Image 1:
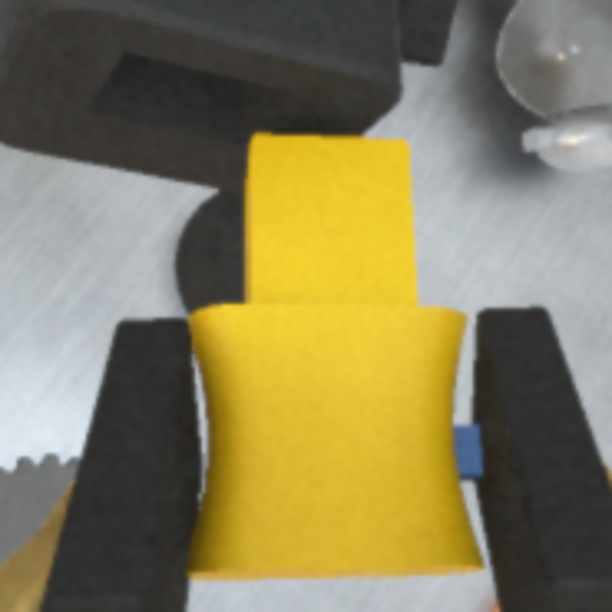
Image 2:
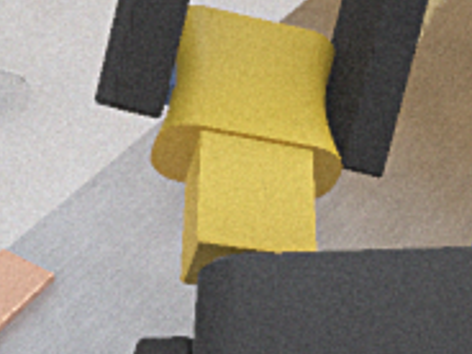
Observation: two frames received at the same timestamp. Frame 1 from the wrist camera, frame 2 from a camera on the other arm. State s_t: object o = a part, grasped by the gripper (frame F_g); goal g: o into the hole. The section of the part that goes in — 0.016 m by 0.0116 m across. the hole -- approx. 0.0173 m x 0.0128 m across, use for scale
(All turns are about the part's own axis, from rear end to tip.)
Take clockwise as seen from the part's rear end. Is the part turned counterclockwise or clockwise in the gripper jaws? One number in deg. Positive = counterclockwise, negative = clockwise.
-7.4
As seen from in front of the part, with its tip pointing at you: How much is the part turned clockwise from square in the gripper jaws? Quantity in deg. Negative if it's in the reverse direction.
-7.4
